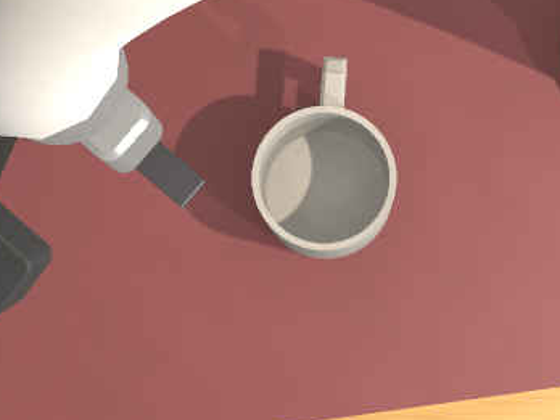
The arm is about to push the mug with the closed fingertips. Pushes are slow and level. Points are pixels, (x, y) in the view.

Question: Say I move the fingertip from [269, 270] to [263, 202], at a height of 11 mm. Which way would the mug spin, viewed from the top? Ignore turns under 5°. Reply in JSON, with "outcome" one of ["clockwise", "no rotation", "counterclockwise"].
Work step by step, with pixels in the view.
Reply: In the view, it goes mostly up.
The center of mass is at [326, 175].
The push's line passes left of the center of mass.
Pushing up, left of the center of mass, turns it clockwise.
Answer: {"outcome": "clockwise"}
